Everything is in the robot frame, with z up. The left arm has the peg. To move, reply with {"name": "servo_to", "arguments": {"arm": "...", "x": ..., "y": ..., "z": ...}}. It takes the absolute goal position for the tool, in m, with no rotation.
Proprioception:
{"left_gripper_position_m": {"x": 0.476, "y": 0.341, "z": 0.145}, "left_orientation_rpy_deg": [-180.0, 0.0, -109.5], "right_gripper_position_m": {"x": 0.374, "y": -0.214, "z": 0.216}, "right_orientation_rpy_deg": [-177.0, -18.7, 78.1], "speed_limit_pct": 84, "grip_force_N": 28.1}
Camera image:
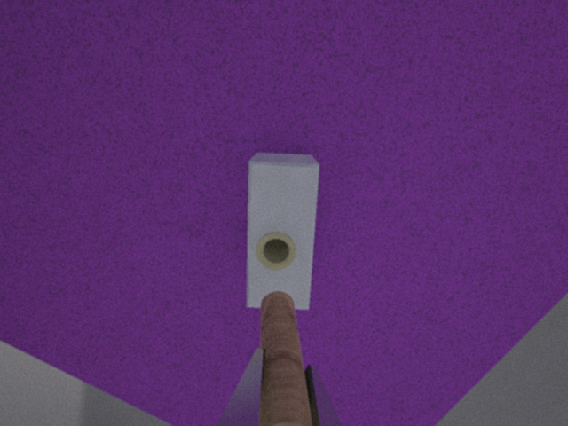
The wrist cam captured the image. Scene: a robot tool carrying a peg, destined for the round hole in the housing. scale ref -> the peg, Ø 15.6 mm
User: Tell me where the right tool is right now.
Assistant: {"x": 0.374, "y": -0.214, "z": 0.216}
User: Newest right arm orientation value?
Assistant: [-177.0, -18.7, 78.1]
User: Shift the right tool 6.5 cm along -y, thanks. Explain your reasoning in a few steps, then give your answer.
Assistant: Now at {"x": 0.374, "y": -0.214, "z": 0.216}
Move by {"x": 0.000, "y": -0.065, "z": 0.000}
x: 0.374 + 0.000 = 0.374
y: -0.214 - 0.065 = -0.279
z: 0.216 + 0.000 = 0.216
So: {"name": "servo_to", "arguments": {"arm": "right", "x": 0.374, "y": -0.279, "z": 0.216}}
